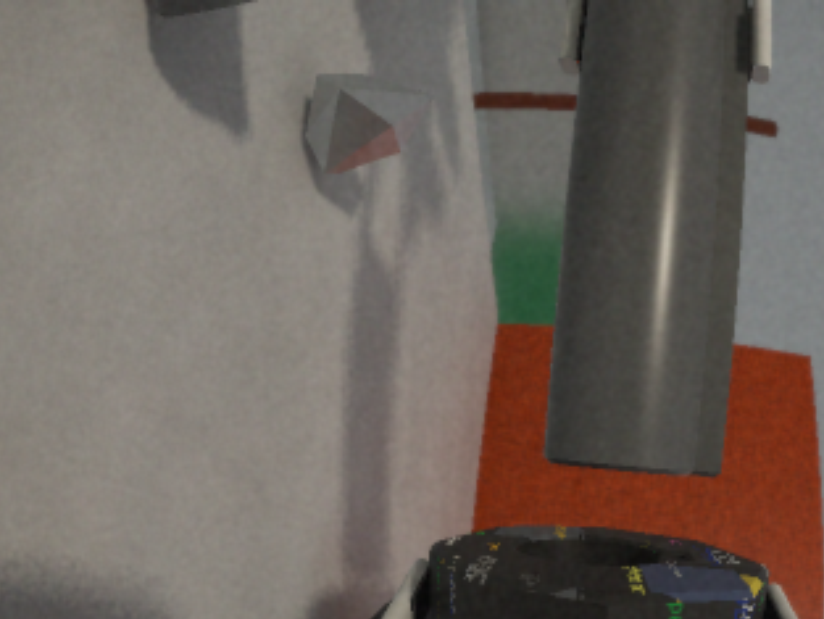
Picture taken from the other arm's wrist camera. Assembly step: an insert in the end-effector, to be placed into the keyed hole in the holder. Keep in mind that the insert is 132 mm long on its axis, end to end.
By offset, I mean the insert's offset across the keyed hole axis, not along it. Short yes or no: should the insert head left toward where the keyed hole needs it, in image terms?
Yes

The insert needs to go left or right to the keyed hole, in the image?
Left

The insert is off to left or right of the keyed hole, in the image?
Right
